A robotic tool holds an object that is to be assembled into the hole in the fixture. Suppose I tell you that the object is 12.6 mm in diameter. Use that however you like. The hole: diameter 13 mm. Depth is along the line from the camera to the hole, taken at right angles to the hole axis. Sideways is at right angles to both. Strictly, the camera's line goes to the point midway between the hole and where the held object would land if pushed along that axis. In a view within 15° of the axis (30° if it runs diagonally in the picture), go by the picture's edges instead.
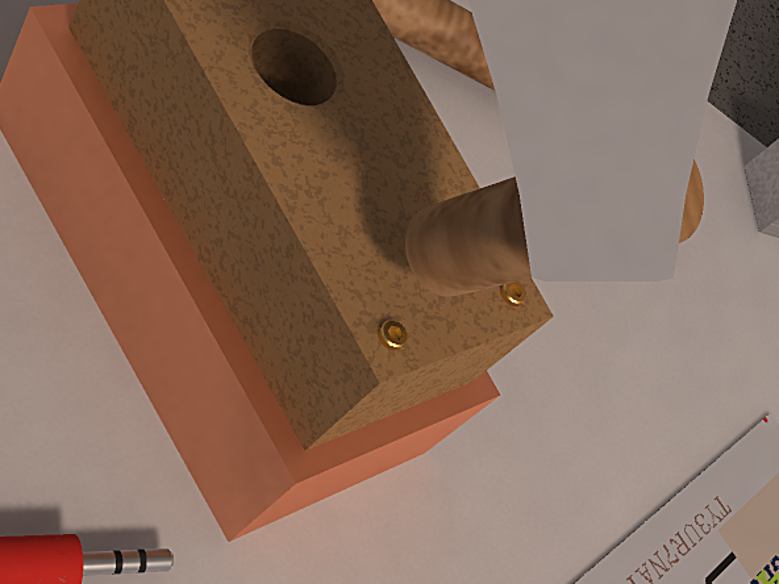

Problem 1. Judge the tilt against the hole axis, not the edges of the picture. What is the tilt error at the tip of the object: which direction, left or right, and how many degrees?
Left, 16°
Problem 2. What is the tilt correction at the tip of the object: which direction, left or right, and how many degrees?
Right, 16°
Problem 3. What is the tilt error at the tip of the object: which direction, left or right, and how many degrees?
Left, 16°
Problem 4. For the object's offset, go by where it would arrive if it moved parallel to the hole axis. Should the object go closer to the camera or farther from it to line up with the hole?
Farther
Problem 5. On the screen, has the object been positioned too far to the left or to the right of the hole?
It has been positioned too far to the right.
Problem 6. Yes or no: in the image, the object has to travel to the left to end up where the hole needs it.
Yes
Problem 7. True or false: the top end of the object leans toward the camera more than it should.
True
